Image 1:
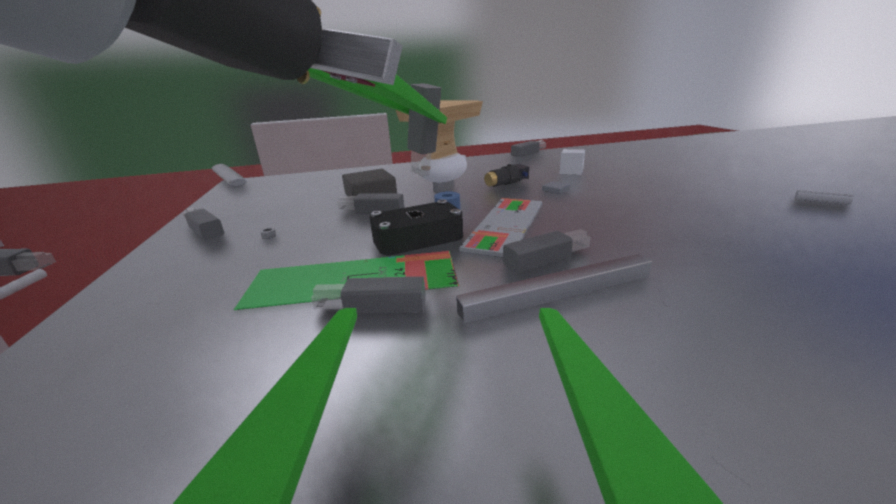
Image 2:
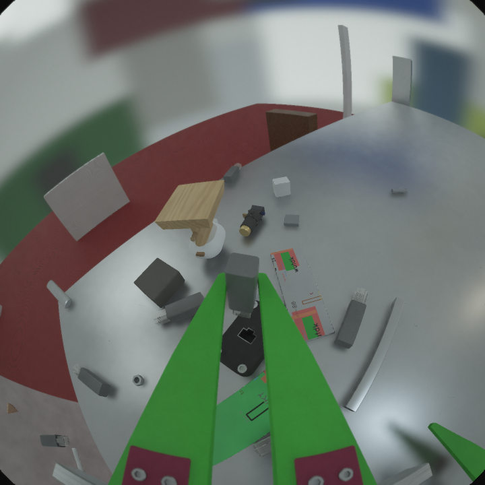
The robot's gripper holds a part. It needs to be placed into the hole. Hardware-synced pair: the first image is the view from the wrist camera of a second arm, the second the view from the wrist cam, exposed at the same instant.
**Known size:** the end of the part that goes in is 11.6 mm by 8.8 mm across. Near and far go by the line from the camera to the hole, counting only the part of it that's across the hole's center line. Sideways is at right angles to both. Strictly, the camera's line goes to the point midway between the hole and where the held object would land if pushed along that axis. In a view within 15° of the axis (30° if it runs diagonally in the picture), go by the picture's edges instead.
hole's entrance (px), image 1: (414, 214)
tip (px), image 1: (419, 173)
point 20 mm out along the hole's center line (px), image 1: (411, 185)
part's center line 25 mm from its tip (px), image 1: (422, 134)
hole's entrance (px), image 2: (247, 335)
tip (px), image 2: (242, 312)
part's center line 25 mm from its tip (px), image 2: (242, 294)
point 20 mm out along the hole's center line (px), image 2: (242, 327)
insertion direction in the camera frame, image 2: [0.17, 0.67, 0.72]
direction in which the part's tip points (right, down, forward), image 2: [0.00, 0.70, 0.72]
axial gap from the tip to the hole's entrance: 26.0 mm
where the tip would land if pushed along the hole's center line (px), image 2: (248, 325)
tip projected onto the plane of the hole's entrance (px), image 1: (422, 210)
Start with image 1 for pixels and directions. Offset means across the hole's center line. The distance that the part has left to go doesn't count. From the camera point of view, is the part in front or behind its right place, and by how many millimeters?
Behind, 6.5 mm
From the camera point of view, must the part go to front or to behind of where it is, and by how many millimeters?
To front, 6.5 mm
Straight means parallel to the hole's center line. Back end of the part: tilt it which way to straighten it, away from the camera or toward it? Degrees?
Away from the camera, 5°
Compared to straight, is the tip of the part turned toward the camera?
No
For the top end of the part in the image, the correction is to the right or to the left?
left
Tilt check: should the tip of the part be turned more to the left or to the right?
right
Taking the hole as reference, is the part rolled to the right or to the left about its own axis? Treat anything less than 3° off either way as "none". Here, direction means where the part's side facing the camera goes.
right
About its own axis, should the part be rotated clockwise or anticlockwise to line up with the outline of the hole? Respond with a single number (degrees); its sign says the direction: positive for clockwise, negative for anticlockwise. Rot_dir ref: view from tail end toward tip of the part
24
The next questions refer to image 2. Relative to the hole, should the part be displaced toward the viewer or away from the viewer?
Toward the viewer
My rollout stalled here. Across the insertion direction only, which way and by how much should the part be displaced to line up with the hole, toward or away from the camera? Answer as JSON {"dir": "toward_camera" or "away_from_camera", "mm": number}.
{"dir": "toward_camera", "mm": 7.7}
